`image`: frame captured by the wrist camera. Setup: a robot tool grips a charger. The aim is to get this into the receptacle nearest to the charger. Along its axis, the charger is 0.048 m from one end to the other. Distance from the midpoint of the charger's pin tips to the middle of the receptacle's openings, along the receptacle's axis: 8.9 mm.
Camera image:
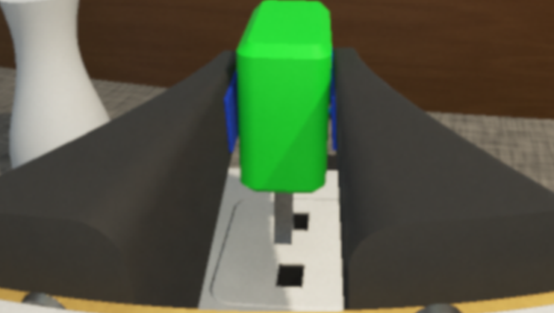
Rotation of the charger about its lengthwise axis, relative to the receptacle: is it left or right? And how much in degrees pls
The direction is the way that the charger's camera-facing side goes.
2 degrees right
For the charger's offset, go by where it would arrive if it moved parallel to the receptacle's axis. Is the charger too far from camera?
Yes
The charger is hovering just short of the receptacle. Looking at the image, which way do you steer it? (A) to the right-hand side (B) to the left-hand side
A
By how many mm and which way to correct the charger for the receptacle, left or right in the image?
2 mm right
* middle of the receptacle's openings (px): (294, 246)
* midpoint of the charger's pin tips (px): (286, 210)
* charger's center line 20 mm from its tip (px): (286, 138)
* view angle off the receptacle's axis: 52 degrees
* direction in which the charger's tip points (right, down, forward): [-0.02, 0.96, 0.28]
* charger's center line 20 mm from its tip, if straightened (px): (284, 138)
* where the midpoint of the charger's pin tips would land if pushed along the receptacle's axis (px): (287, 239)
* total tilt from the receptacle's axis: 2 degrees
